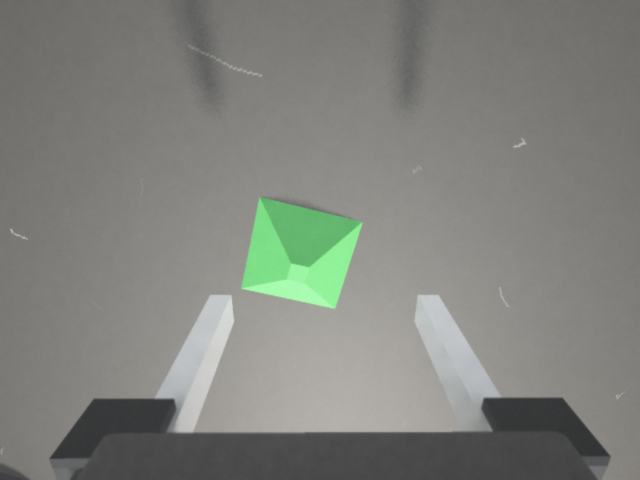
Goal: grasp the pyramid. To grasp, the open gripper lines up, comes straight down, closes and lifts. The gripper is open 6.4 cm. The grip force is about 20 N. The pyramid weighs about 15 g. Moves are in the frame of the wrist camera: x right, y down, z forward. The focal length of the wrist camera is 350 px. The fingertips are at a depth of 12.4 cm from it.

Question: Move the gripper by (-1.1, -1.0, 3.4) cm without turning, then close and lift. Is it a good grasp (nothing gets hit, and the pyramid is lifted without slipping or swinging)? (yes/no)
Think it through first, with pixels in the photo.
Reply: Open fingertips: (226, 269) and (369, 269)
Their height above the table: 1.4 cm
Way in: clear.
The fingers overlap it by 0.4 cm from their tips.
They meet a corner or a slope.
That's too steep for friction to hold.
Answer: no

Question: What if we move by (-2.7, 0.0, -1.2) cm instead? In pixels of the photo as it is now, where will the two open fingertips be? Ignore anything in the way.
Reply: (138, 313) and (340, 313)

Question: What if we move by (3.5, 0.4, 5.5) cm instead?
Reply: (328, 293) and (453, 293)

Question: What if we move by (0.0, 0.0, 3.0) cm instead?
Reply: (250, 293) and (396, 293)
